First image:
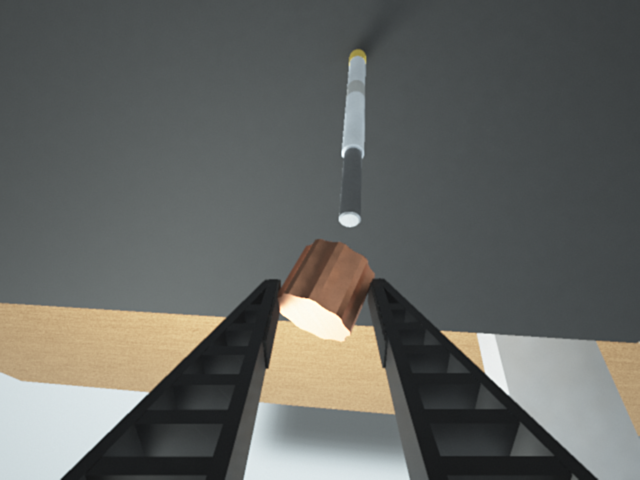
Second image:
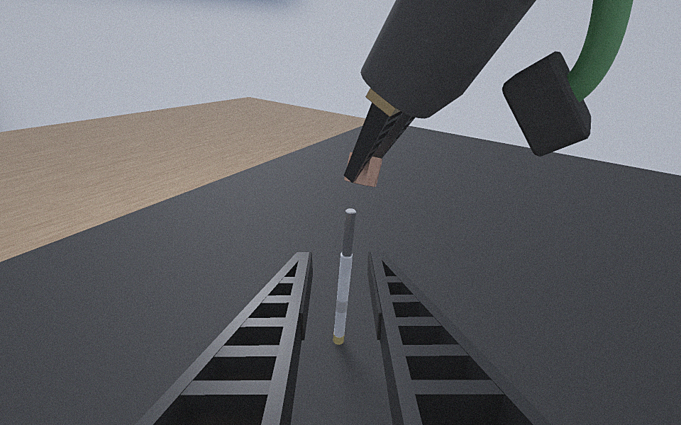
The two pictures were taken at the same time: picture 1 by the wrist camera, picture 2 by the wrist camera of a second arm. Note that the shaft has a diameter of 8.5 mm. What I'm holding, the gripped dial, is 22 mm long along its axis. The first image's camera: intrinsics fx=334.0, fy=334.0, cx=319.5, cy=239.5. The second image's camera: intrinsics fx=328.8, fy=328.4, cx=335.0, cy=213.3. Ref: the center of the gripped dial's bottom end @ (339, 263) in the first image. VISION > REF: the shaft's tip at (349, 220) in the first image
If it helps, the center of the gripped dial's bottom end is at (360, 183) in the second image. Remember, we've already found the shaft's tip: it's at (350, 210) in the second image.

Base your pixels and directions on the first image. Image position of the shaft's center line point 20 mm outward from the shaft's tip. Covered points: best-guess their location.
(347, 262)
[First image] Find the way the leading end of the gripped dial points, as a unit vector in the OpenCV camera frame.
[0.42, -0.73, 0.54]
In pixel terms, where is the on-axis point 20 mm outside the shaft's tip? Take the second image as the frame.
(353, 187)
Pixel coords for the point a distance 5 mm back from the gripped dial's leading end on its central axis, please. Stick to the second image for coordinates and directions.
(361, 177)
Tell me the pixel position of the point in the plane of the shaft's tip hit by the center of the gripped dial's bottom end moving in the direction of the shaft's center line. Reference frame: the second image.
(357, 210)
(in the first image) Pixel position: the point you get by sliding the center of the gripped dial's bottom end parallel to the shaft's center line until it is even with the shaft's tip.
(342, 213)
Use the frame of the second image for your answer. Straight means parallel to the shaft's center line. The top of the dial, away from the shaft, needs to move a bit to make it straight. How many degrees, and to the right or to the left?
7° to the left
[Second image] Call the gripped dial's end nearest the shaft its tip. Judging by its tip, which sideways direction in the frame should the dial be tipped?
Right
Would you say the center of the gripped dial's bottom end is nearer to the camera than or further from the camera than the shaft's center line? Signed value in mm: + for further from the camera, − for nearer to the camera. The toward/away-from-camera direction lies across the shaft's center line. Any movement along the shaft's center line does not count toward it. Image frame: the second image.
0.7
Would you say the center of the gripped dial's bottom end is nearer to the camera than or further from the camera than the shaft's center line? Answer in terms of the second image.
further
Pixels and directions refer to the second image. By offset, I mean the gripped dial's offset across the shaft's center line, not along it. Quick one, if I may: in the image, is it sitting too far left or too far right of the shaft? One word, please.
right
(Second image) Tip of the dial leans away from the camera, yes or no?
No
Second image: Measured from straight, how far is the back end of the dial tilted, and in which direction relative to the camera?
19°, away from the camera
